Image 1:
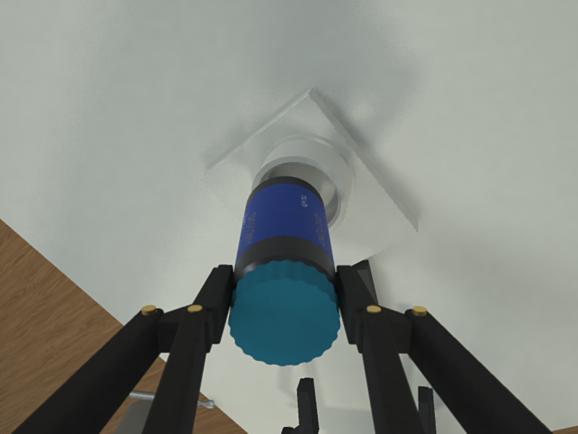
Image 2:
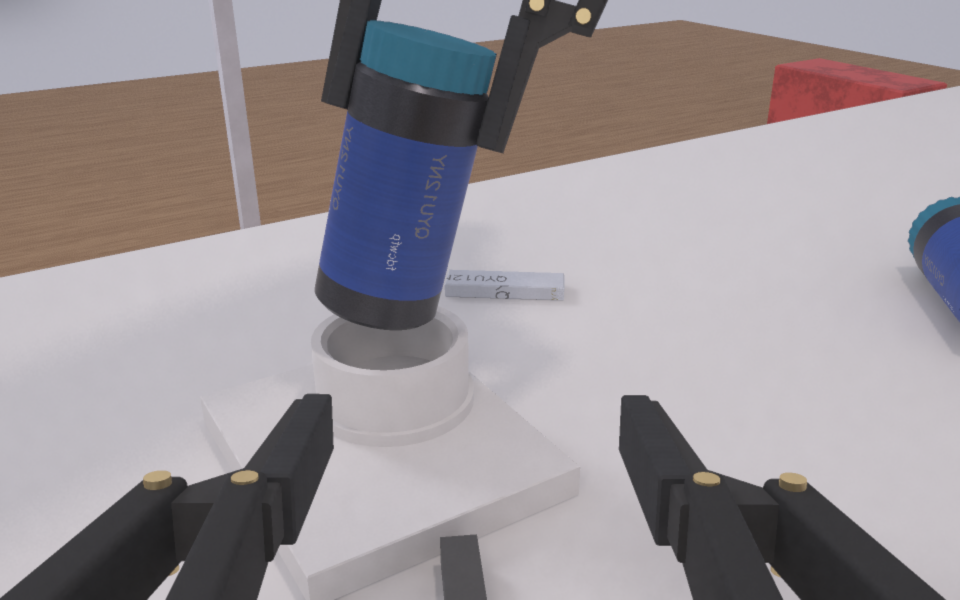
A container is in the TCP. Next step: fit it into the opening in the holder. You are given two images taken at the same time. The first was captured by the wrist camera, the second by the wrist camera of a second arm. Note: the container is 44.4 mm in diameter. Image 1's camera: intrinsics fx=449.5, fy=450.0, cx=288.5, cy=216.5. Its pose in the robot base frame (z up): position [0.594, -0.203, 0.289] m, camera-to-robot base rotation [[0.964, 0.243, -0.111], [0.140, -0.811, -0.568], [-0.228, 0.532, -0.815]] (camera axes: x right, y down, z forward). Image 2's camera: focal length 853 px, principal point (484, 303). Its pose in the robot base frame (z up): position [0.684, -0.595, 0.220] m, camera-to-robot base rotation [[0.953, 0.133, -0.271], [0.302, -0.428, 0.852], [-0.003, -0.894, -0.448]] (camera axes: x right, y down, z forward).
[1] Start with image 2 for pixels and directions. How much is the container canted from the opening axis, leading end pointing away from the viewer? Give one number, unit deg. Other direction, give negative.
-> -2

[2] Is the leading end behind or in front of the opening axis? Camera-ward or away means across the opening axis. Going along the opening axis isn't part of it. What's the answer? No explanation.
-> behind

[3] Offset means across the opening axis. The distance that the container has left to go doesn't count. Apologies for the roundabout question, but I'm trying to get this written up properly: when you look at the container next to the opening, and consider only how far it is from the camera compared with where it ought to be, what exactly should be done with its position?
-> Move it closer to the camera

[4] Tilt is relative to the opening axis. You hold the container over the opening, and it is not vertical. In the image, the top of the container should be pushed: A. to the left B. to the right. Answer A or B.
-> A

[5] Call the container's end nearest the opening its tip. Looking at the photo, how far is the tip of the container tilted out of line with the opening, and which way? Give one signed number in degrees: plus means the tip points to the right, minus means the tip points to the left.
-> -15°

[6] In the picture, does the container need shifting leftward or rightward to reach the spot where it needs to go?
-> It needs shifting rightward.

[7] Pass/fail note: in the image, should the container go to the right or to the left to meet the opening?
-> To the right
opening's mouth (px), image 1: (298, 201)
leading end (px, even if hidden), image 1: (285, 211)
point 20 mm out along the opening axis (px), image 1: (290, 219)
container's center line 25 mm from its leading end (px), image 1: (284, 233)
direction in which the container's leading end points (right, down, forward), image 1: [-0.01, -0.46, 0.89]
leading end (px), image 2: (375, 304)
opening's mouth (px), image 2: (390, 334)
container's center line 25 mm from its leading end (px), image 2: (389, 240)
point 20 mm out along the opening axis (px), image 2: (387, 285)
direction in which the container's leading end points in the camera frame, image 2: [-0.24, 0.89, 0.38]
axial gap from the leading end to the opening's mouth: 12.3 mm
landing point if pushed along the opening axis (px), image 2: (377, 334)
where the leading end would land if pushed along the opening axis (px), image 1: (290, 200)
